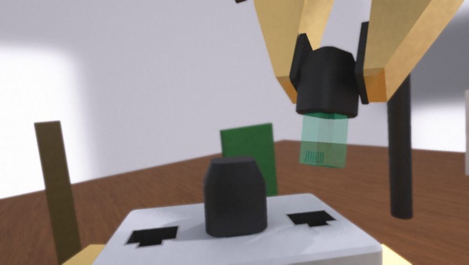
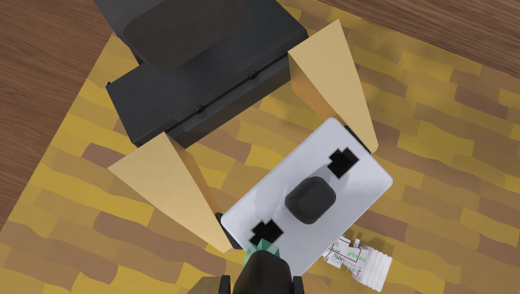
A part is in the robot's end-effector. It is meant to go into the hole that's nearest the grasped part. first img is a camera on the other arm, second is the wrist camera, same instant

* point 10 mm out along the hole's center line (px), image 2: [267, 241]
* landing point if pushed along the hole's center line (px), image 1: [322, 213]
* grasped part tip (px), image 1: [322, 165]
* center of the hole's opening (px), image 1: [310, 217]
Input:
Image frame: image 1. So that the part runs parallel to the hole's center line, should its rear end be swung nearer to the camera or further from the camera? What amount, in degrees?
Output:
nearer, 10°
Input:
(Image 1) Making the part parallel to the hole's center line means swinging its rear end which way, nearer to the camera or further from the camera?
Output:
nearer
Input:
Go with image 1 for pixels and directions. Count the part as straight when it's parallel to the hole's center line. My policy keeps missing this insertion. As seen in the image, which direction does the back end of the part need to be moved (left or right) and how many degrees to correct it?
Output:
Left, 5 degrees
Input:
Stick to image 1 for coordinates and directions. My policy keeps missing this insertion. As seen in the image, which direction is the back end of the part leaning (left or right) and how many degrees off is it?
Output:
Right, 5 degrees
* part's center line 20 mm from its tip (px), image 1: [327, 98]
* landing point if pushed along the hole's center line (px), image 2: [260, 247]
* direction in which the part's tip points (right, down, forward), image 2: [0.00, -0.04, 1.00]
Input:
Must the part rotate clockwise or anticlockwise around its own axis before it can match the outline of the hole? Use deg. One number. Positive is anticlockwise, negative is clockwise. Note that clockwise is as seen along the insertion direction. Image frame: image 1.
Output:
-18
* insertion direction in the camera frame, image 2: [-0.04, 0.15, 0.99]
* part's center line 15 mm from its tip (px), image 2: [261, 279]
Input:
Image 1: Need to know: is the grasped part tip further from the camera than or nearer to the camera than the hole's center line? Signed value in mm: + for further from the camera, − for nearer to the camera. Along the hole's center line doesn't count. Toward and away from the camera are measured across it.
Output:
4
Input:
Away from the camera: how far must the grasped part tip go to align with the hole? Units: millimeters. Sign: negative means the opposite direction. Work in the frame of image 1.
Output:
-4
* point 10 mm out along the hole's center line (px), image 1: [309, 183]
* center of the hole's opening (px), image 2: [266, 236]
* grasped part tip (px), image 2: [262, 256]
